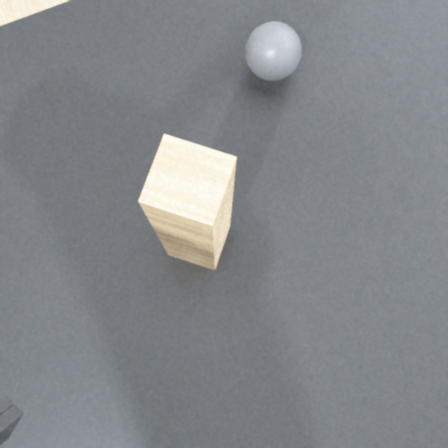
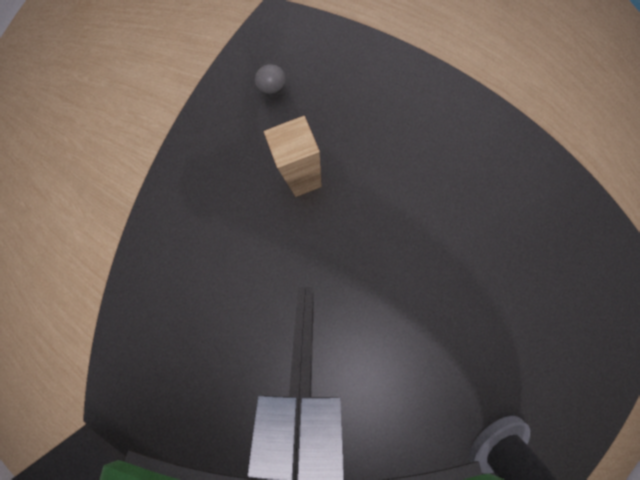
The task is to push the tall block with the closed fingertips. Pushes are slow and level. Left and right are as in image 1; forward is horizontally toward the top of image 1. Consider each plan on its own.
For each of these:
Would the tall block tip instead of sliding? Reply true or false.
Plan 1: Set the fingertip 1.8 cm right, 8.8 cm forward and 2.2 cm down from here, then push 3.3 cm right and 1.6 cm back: true
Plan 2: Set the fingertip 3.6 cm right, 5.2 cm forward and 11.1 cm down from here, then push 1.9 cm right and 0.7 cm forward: false
